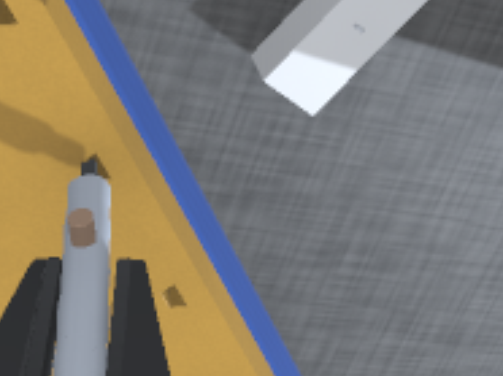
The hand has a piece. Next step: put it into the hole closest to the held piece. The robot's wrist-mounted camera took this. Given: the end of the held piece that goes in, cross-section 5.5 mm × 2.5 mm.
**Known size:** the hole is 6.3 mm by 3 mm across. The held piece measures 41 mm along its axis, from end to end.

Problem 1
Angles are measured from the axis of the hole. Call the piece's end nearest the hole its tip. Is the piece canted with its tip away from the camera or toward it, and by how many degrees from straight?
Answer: Tip away from the camera, 3°

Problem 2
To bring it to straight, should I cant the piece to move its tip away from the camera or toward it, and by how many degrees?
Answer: Tip toward the camera, 3°

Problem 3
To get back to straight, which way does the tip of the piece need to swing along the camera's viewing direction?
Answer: Toward the camera

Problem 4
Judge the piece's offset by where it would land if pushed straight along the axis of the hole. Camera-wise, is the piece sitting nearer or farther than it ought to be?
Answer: nearer

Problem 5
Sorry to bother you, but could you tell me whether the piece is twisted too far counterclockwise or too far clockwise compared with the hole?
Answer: Clockwise

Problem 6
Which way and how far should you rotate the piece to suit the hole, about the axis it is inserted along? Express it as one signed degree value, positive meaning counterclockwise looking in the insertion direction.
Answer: +19°

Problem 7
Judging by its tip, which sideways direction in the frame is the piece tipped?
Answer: Left

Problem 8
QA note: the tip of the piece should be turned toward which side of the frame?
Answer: Right

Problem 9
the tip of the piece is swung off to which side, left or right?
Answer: left

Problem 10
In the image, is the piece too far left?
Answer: Yes
